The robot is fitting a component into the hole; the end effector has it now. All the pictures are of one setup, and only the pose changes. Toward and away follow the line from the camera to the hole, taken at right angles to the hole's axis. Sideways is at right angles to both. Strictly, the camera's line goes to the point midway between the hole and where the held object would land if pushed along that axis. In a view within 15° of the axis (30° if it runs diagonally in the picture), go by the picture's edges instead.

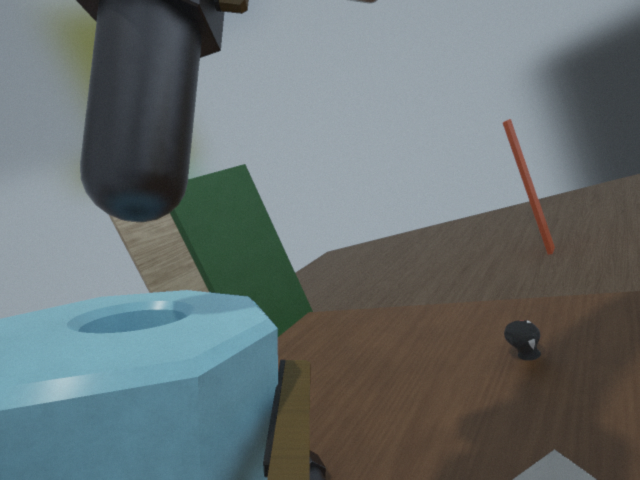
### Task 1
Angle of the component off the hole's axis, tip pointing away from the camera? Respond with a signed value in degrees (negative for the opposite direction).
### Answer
-4

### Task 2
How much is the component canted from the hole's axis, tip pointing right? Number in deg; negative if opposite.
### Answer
-7

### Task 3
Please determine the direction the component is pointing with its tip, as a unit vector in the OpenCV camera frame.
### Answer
[-0.07, 1.00, -0.06]

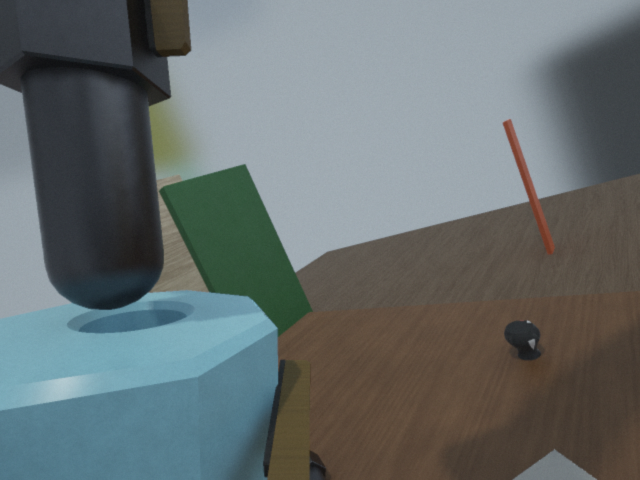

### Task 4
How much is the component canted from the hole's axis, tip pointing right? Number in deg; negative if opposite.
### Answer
+4

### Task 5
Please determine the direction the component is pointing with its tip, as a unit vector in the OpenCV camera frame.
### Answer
[0.07, 0.99, 0.07]

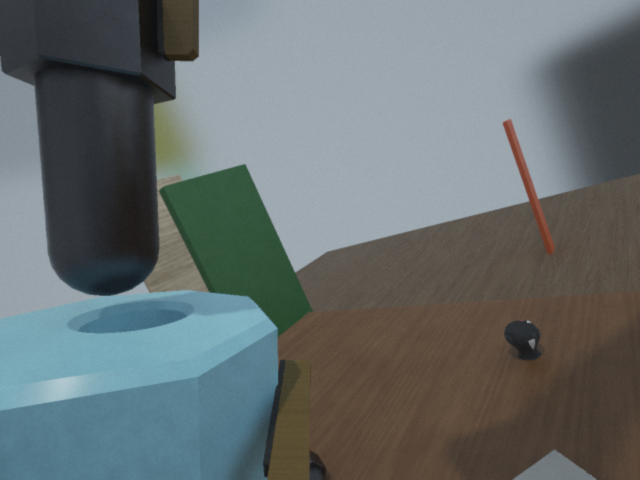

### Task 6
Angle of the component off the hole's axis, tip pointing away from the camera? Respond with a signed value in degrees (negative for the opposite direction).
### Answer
+3

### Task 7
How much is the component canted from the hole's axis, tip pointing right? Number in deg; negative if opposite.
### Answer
+1

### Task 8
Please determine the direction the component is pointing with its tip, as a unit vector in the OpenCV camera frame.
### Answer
[-0.01, 0.99, 0.11]

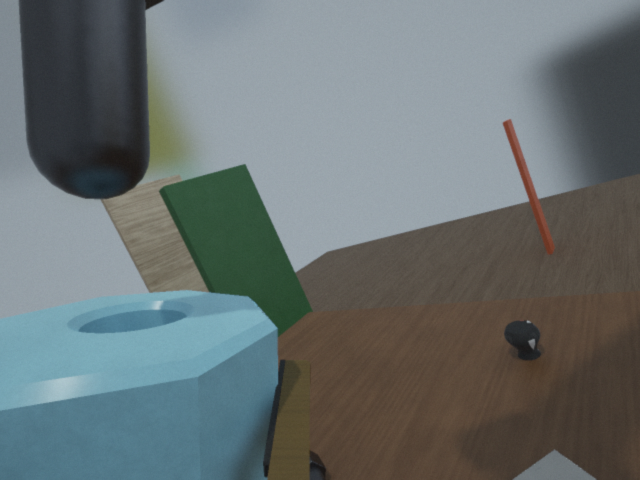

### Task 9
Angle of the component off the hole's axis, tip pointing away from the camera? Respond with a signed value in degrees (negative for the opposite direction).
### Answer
0

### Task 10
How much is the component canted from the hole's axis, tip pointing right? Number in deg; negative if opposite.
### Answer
0

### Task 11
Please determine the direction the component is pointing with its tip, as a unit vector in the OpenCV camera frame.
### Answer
[0.00, 1.00, 0.06]

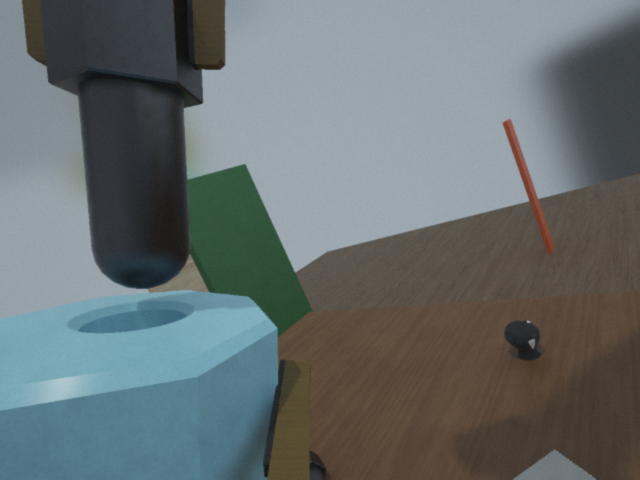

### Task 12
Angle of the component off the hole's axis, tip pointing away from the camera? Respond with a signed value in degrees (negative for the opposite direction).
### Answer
+3

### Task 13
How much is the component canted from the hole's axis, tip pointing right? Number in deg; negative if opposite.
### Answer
+2

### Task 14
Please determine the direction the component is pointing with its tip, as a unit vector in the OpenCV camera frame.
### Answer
[0.00, 0.99, 0.12]

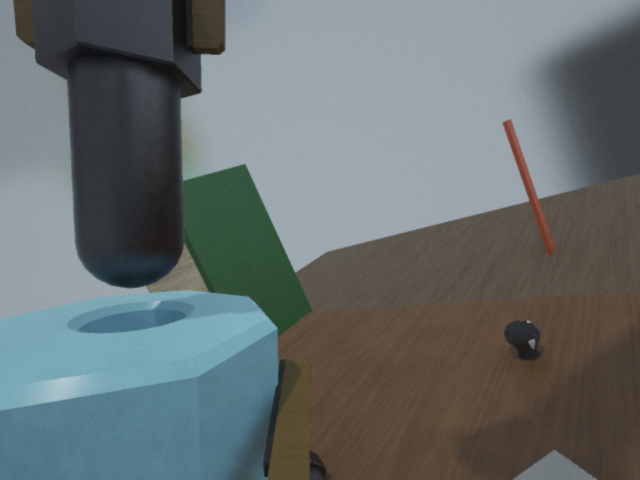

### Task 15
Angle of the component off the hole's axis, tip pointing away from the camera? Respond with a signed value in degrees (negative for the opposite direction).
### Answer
0

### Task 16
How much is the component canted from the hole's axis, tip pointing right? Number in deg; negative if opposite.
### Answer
0

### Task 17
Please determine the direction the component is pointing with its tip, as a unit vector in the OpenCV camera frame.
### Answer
[0.00, 1.00, 0.06]

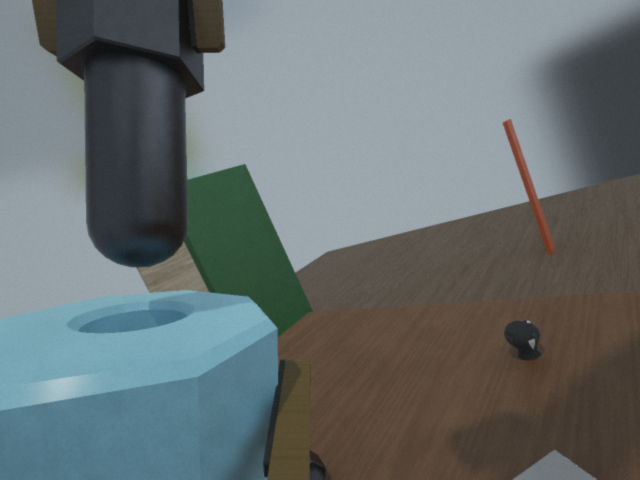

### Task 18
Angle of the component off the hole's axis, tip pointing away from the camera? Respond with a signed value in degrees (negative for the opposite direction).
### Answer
-6

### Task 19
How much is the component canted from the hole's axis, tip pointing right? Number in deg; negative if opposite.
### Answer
-1

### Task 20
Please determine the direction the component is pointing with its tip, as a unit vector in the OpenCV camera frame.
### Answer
[0.04, 1.00, -0.03]

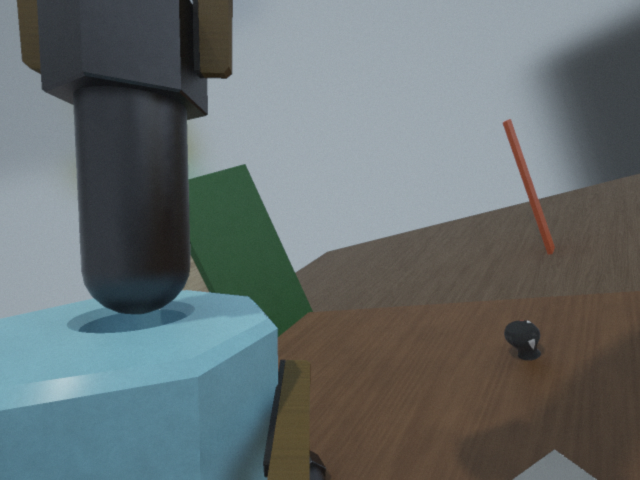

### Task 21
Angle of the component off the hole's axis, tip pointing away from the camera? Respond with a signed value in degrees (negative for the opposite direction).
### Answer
0

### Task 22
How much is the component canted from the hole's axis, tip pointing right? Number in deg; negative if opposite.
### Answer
0

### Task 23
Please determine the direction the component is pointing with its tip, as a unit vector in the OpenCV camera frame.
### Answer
[0.00, 1.00, 0.06]
